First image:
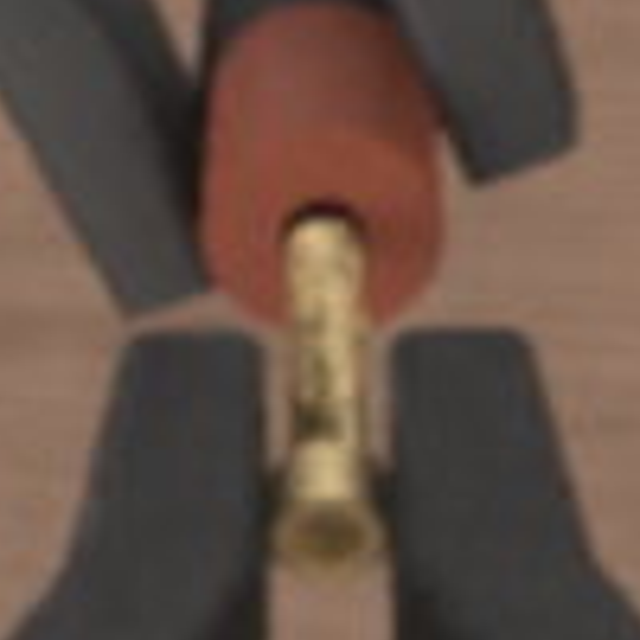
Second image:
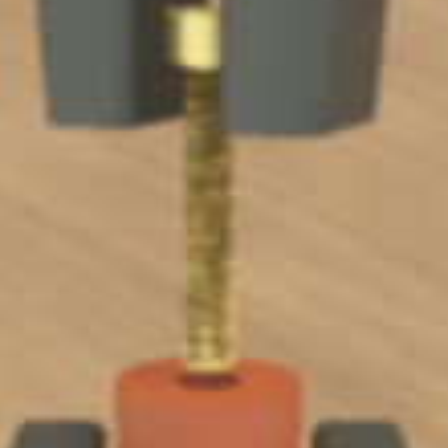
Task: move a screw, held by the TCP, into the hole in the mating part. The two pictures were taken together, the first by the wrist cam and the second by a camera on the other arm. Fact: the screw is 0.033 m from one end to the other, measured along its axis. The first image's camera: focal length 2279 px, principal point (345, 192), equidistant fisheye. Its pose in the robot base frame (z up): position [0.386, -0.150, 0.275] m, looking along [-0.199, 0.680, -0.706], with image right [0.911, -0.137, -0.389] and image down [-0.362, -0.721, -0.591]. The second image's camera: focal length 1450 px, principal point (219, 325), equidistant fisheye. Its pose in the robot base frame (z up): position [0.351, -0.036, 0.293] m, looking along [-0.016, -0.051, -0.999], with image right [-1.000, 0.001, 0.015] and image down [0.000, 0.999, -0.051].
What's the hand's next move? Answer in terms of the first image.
It's lined up and straight, so guide it straight in.
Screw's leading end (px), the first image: (324, 248)
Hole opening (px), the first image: (324, 236)
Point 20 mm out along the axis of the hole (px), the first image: (326, 397)
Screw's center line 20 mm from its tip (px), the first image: (326, 412)
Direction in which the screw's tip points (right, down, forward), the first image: [-0.02, -0.51, 0.86]
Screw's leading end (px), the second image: (209, 363)
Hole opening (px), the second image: (209, 380)
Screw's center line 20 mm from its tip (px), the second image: (209, 151)
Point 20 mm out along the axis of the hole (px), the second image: (209, 169)
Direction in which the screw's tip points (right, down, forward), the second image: [0.00, 0.97, 0.25]
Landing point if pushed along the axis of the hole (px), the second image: (208, 380)
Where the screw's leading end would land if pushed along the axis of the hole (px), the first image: (324, 236)

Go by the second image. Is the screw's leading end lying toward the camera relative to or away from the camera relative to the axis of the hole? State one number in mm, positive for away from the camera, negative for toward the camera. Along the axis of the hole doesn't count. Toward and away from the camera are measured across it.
0.0
